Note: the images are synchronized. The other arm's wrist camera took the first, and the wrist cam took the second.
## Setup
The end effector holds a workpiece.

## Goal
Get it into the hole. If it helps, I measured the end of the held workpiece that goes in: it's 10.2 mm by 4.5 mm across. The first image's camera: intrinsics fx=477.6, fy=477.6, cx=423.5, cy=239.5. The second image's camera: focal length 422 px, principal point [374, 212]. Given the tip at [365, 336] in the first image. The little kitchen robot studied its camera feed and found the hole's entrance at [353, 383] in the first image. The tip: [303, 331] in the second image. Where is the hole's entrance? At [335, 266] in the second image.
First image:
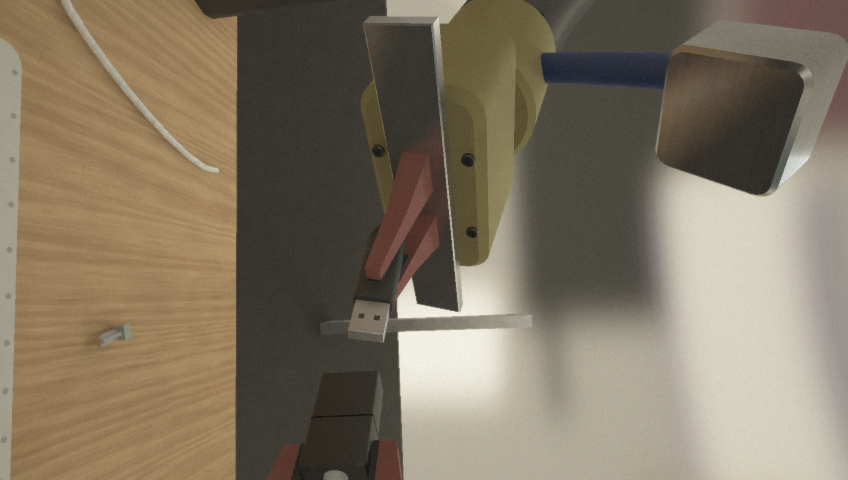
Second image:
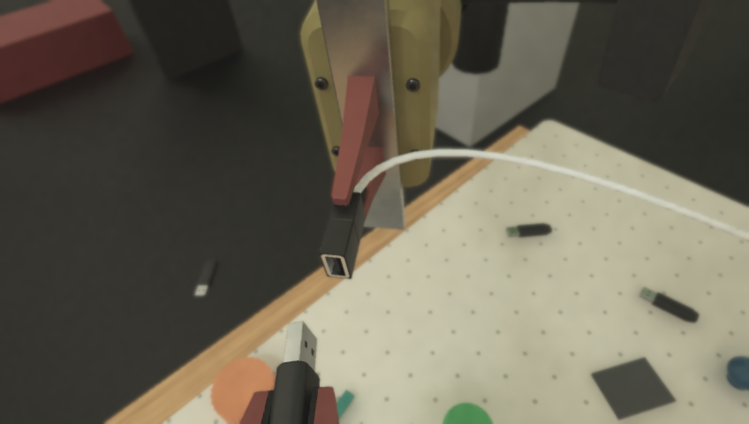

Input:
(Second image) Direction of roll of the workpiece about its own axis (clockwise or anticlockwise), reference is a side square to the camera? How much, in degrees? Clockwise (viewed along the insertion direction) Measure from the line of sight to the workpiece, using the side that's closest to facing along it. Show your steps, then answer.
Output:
Across its tip, its midline runs from [295, 332] to [310, 329]
Square to the camera, that would run from [294, 330] to [311, 331]
So it's rolled about 25° anticlockwise
=> 25 deg anticlockwise
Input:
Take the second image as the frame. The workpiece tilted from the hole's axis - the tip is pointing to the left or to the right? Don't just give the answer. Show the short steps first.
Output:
Tip at [303, 331]
20 mm back along its center line: [295, 407]
If it were straight, that would be at [280, 409]
The difference has a component of 13.7 px to the right
At about 4.19 px/mm, that's 13.7 / 4.19 = 3.3 mm
Its tail end leans asin(3.3 / 20) = 9° that way, so its tip points to the left
=> Left
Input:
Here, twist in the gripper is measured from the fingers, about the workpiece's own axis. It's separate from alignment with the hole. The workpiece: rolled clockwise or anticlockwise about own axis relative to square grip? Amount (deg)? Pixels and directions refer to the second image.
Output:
10 deg anticlockwise
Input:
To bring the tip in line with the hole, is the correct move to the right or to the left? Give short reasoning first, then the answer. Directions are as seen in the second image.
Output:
Tip at [303, 331], hole at [335, 266]
Gap along the axis ≈ 20.8 mm
Pushed straight in, it lands at [321, 265]
Its miss has a component of 13.7 px to the left
Scale that way ≈ 3.35 px/mm
Offset = 13.7 / 3.35 = 4.1 mm
=> Right
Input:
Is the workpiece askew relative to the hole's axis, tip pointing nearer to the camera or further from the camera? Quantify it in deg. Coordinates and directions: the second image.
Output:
9 deg further
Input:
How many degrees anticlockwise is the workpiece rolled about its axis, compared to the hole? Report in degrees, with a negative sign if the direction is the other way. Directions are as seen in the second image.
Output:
10
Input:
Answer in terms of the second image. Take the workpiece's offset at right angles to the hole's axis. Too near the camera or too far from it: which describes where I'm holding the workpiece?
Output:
Too far from it.
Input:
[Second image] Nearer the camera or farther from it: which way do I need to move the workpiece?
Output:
Nearer the camera.
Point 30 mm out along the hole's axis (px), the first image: [367, 304]
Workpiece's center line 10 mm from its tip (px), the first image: [372, 308]
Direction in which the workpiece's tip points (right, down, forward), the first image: [-0.10, 0.70, -0.71]
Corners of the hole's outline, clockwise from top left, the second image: [324, 256], [340, 257], [346, 276], [331, 274]
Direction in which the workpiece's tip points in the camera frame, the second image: [-0.03, -0.71, 0.70]
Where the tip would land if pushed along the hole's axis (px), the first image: [355, 395]
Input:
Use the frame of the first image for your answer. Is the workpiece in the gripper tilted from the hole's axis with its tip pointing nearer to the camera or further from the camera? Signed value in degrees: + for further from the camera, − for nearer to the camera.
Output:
13
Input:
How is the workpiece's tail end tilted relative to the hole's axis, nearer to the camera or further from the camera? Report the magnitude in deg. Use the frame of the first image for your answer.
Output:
13 deg nearer
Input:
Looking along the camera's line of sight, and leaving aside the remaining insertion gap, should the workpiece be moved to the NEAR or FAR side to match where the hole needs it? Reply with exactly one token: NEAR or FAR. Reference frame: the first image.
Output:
NEAR
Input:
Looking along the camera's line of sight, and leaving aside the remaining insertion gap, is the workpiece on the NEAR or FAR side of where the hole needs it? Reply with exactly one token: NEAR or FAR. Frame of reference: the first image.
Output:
FAR
